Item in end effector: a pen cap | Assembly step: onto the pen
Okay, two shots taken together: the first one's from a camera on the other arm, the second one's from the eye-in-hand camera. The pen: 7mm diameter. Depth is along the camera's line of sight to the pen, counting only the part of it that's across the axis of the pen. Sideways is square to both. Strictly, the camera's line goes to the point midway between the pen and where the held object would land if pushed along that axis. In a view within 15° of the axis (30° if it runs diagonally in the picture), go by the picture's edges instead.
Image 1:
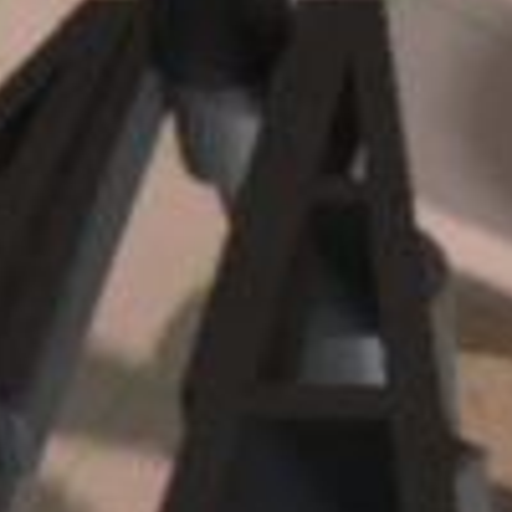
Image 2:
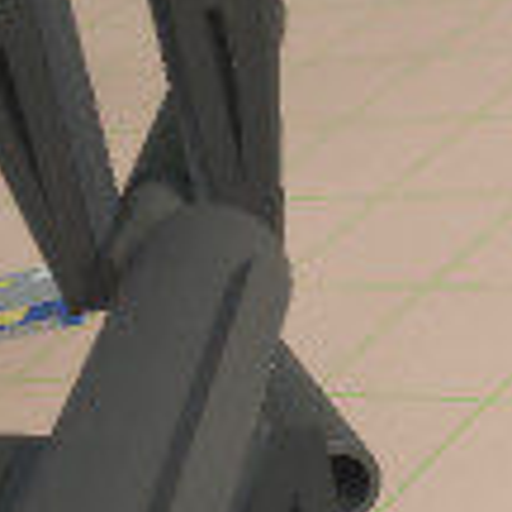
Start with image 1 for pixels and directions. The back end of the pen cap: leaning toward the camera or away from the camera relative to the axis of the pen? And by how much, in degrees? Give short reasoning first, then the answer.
Leading end at [351, 270]
10 mm back along its center line: [362, 396]
If it were straight, that would be at [362, 391]
The difference has a component of 5.2 px toward the camera
At about 11.18 px/mm, that's 5.2 / 11.18 = 0.5 mm
Its back end leans asin(0.5 / 10) = 3° that way, so its leading end points away from the camera
=> Toward, 3°
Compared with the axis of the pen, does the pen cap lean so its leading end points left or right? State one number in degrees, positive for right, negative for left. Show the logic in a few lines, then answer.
Leading end at [351, 270]
10 mm back along its center line: [362, 396]
If it were straight, that would be at [362, 391]
The difference has a component of 0.6 px left
At about 16.26 px/mm, that's 0.6 / 16.26 = 0.0 mm
Its back end leans asin(0.0 / 10) = 0° that way
=> 0
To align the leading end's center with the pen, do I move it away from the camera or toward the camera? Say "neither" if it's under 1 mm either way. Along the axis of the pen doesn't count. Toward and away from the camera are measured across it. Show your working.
Image 1: leading end at [351, 270], pen at [243, 218]
Image 2: leading end at [214, 277], pen at [142, 281]
Let g be the gap along the axis, d the offset away from image 1's camera, and s the offset to the right in image 1
s ≈ 5.9 mm
In image 1 it looks 3.9 mm out along the axis: 0.77 g - 0.63 d + 0.02 s = 3.9
In image 2 it looks -2.3 mm out along the axis: 0.44 g + 0.83 d - 0.34 s = -2.3
Solving: g = 3.2 mm, d = -2.1 mm
=> Away
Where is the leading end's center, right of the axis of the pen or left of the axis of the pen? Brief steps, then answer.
Leading end at [351, 270], pen at [243, 218]
Gap along the axis ≈ 3.2 mm
Pushed straight on, it lands at [347, 228]
Its miss has a component of 102.2 px right
Scale that way ≈ 17.2 px/mm
Offset = 102.2 / 17.2 = 5.9 mm
=> Right
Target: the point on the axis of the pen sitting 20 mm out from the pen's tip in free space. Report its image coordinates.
[274, 457]
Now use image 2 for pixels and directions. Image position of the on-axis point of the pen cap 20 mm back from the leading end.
[171, 390]
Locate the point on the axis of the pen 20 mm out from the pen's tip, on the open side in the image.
[94, 404]
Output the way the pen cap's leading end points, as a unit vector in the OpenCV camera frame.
[0.01, -0.46, 0.89]
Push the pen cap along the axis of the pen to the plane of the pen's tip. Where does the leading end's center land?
[219, 259]
